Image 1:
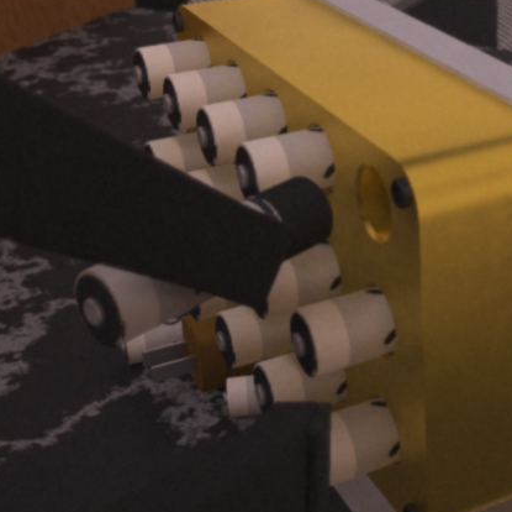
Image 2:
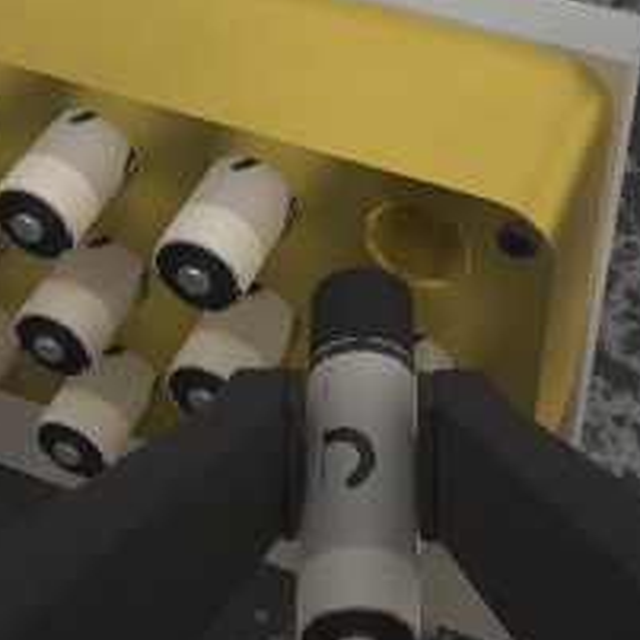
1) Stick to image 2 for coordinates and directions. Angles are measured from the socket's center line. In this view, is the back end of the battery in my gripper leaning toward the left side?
No
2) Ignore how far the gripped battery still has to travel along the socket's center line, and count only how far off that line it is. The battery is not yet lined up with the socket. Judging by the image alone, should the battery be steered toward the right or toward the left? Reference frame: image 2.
Toward the right
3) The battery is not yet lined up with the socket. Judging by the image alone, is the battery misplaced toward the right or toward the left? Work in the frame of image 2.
Toward the left
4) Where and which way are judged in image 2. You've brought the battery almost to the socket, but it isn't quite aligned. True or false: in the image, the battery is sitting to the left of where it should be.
True
